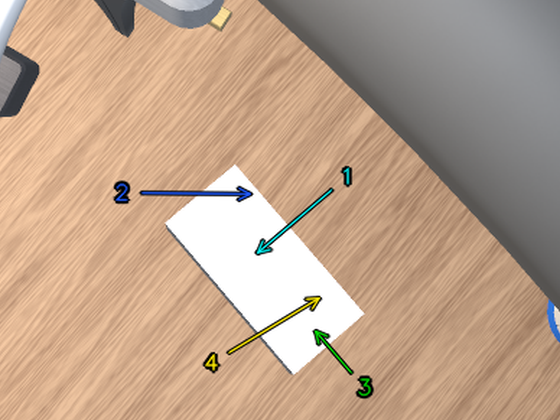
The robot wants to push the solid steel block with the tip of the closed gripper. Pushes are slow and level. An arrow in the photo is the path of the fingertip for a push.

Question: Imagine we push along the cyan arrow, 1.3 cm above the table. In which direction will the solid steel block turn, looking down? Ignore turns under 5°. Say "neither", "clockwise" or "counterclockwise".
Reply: counterclockwise
